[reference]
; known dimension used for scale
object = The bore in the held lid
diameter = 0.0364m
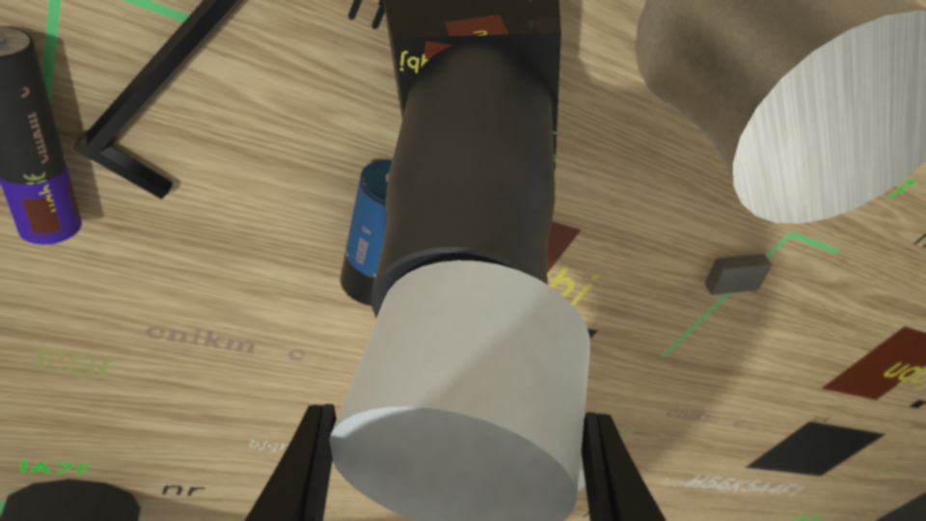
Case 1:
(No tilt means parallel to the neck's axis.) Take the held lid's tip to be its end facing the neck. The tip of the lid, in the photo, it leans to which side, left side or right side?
right
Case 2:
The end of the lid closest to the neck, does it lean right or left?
It leans right.
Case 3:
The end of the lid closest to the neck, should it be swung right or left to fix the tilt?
It should be swung left.
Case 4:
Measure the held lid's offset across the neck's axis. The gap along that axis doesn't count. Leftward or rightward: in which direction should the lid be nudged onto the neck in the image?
Leftward
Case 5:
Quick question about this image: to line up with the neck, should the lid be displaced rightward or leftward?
It should be displaced leftward.
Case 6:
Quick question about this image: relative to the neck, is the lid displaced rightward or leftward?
It's displaced rightward.
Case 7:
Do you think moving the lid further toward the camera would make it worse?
No
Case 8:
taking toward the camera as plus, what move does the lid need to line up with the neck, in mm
+1 mm
